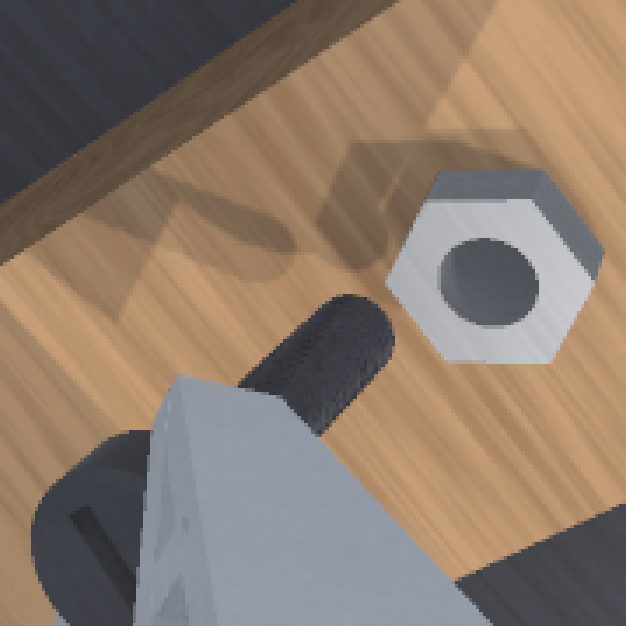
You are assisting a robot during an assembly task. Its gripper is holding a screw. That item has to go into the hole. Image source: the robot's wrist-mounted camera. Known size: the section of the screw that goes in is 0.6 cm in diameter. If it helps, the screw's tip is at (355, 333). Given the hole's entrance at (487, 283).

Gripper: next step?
Swing the screw's tail end 9° right and 4° farther from the camera, pivoting on its tip. Shift the screw 7 mm right and 7 mm closer to the camera. Then guide it straight in.

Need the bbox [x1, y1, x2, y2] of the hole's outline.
[438, 238, 538, 327]

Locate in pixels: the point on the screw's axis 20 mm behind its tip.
(233, 455)

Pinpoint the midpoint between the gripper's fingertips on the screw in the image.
(165, 504)

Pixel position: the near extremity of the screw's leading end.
(371, 298)

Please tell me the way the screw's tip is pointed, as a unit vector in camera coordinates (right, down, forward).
[0.43, -0.30, 0.85]

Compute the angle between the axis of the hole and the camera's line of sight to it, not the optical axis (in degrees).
31

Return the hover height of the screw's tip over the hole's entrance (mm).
1

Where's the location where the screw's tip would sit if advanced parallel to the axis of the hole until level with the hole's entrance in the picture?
(361, 322)

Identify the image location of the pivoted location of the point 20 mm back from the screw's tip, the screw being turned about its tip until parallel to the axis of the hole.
(272, 500)

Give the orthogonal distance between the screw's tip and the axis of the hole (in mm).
10
